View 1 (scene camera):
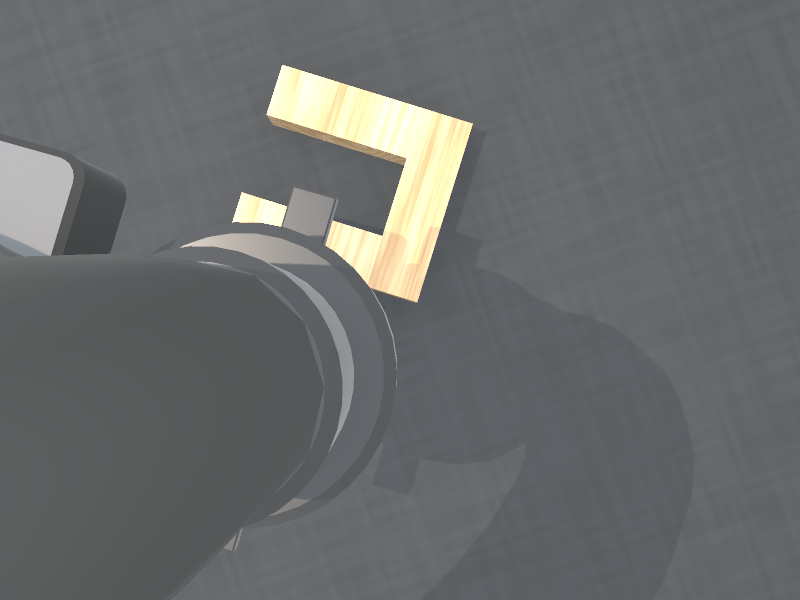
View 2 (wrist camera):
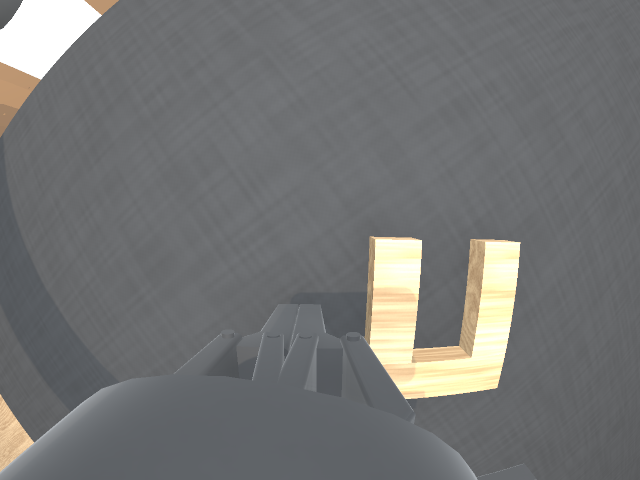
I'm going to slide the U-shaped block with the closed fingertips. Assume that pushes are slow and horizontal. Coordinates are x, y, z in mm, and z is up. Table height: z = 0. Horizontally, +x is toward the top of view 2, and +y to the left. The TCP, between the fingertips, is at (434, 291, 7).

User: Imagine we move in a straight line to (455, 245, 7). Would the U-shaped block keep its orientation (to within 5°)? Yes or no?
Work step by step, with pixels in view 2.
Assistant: The push goes from (299, 327) to (399, 282).
In view 2, it goes mostly right.
The center of mass is at (440, 329).
The push's line passes above the center of mass.
Pushing right, above the center of mass, turns it clockwise.
Answer: No
